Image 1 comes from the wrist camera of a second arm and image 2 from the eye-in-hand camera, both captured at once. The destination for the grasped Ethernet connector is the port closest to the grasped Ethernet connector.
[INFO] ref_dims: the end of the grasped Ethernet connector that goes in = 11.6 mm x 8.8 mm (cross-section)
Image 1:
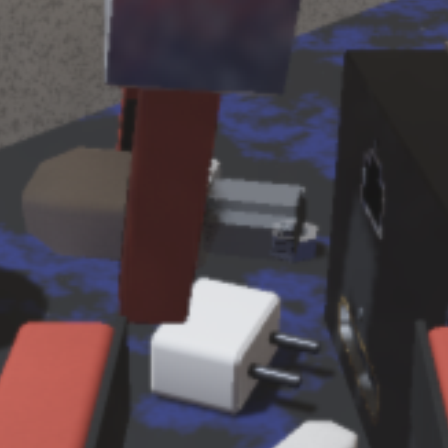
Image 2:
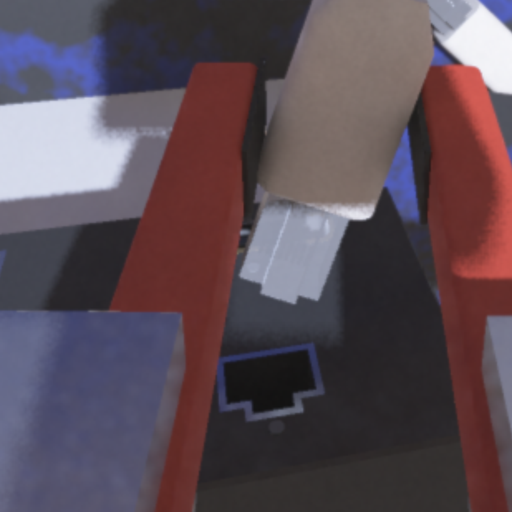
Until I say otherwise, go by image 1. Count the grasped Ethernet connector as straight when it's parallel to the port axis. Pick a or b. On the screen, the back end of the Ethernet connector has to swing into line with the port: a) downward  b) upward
a
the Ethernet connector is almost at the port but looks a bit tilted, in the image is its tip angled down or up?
its tip is angled down.
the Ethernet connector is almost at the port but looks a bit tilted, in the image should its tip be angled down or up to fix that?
its tip should be angled up.
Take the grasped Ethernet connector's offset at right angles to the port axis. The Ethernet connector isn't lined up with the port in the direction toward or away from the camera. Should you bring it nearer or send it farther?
Nearer
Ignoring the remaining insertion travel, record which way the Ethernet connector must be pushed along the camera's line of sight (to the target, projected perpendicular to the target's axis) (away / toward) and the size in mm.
Toward, 5.3 mm
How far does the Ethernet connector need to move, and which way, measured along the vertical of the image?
4.5 mm toward the top
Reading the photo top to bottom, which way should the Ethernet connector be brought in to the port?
Toward the top
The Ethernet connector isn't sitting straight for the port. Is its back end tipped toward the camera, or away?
Away
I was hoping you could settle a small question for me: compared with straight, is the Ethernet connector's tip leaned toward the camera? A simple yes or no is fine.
Yes
